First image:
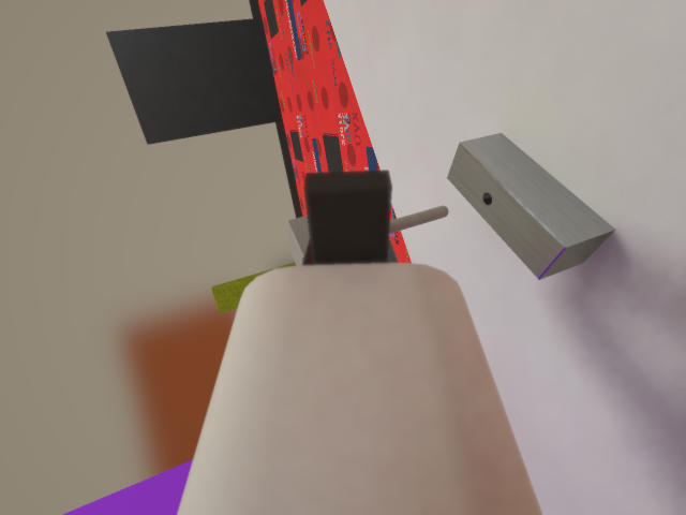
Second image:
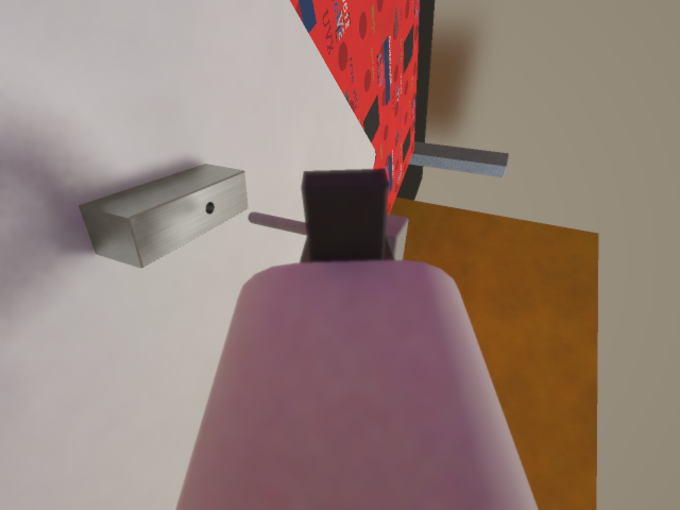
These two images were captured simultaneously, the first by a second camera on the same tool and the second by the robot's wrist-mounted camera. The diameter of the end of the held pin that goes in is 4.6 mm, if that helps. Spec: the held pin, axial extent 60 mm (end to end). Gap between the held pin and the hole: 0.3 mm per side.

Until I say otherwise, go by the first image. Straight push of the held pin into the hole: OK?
Yes. It's lined up and straight, so push it straight in.
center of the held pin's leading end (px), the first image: (447, 210)
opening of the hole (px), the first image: (487, 198)
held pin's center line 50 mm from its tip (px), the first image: (323, 246)
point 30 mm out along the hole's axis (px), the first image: (421, 217)
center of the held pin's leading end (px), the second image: (249, 216)
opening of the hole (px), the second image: (210, 208)
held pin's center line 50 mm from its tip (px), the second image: (372, 243)
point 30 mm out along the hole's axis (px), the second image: (274, 222)
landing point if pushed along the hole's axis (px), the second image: (210, 207)
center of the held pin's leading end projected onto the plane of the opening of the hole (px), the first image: (487, 198)
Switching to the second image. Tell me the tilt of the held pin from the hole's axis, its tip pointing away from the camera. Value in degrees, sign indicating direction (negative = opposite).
0
